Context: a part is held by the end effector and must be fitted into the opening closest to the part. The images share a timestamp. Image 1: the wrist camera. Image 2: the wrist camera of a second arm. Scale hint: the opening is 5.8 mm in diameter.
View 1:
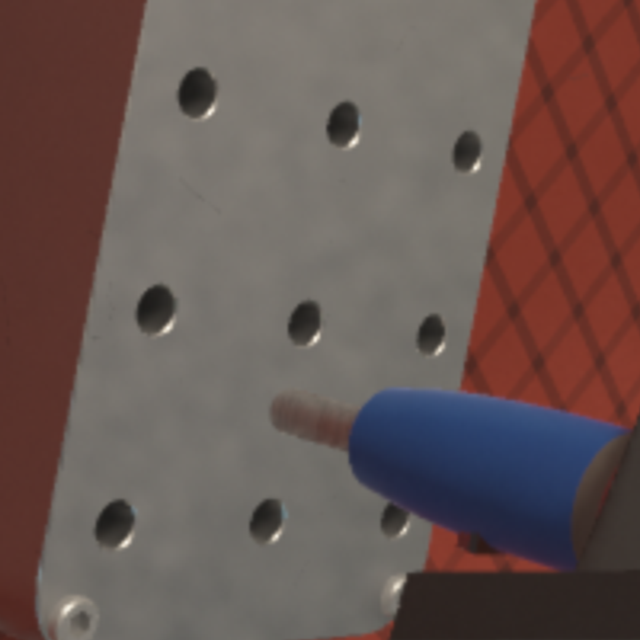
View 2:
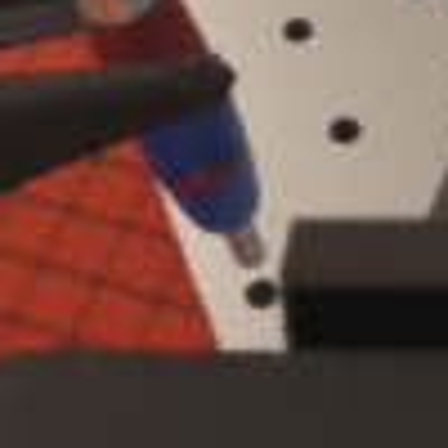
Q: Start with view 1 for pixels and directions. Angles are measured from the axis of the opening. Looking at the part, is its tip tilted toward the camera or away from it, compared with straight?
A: away

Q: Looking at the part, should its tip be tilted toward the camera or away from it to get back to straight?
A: toward

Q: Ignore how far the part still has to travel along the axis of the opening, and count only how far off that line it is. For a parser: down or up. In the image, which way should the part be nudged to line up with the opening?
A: up

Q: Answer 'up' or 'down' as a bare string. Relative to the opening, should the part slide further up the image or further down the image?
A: up

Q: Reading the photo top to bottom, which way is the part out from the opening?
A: Toward the bottom
